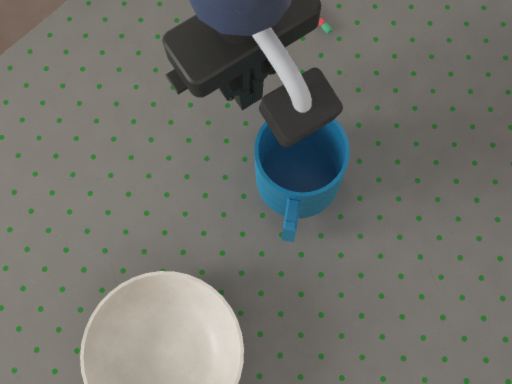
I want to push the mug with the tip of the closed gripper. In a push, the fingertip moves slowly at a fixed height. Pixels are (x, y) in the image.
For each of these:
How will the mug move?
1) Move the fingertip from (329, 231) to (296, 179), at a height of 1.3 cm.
It slides along with almost no turn.
